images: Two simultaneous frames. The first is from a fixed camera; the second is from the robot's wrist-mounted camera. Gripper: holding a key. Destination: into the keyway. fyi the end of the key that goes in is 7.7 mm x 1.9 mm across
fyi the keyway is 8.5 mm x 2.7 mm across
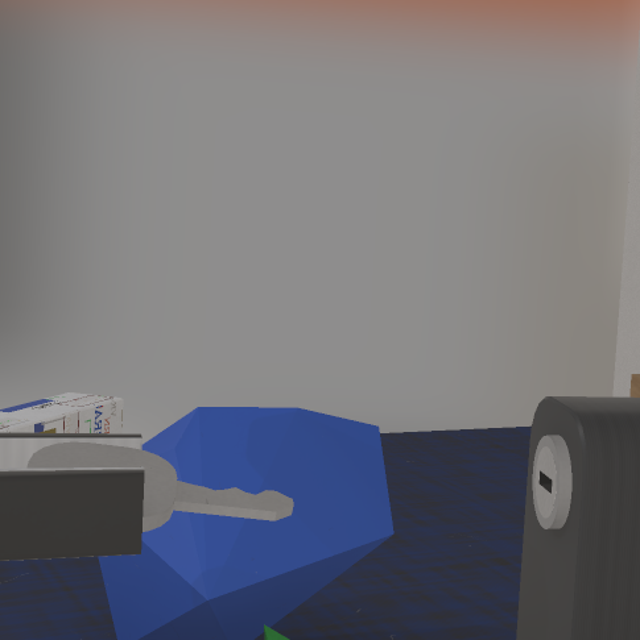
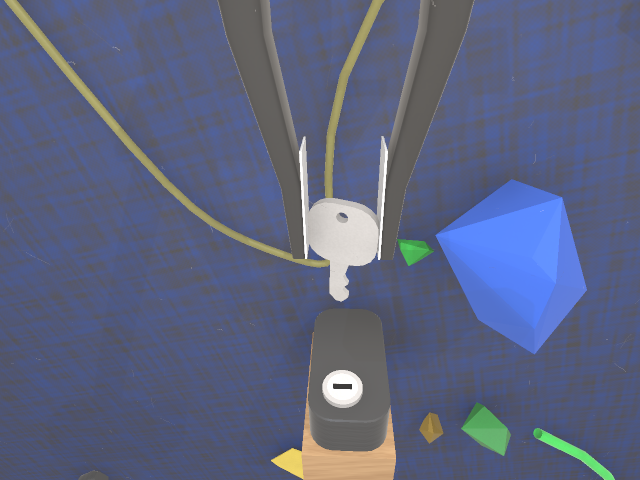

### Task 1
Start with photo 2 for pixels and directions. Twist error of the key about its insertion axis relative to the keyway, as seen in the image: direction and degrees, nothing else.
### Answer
clockwise 17°
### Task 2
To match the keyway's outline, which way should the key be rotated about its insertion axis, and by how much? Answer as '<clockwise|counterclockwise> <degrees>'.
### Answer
counterclockwise 17
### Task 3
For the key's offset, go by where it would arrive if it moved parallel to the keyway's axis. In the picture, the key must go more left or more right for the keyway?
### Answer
More right
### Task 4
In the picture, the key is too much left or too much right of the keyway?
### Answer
Too much left
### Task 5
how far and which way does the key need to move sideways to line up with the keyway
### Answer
1.5 mm right
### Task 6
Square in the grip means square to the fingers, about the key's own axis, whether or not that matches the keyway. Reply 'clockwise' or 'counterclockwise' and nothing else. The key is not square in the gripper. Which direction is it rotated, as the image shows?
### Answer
clockwise
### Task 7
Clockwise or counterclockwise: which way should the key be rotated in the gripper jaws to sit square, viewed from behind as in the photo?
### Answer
Counterclockwise
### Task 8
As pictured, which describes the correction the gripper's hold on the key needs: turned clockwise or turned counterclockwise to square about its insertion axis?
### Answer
It needs to be turned counterclockwise.
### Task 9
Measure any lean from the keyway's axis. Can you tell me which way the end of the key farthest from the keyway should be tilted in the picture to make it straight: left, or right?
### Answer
Left
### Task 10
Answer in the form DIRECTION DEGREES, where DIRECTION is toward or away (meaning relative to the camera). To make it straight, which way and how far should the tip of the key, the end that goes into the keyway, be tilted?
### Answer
toward 7
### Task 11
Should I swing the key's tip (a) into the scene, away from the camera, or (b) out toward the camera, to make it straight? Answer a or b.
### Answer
b
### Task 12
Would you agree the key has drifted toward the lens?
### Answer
No
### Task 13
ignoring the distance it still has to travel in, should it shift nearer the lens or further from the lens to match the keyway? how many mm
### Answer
nearer the lens, 3.8 mm
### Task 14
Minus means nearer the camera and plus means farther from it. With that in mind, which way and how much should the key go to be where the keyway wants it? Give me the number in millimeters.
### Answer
-3.8 mm
